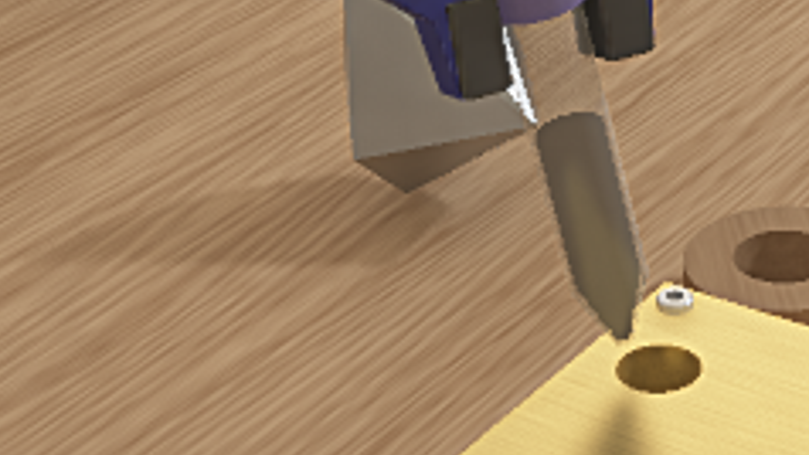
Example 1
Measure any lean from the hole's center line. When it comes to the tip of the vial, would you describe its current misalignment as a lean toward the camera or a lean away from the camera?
Toward
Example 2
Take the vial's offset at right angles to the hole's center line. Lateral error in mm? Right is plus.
-6 mm
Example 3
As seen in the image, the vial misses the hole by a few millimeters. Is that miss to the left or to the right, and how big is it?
To the left, 6 mm
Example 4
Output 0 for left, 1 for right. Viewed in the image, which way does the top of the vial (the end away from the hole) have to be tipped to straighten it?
1
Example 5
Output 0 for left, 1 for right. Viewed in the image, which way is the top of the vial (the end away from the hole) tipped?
0
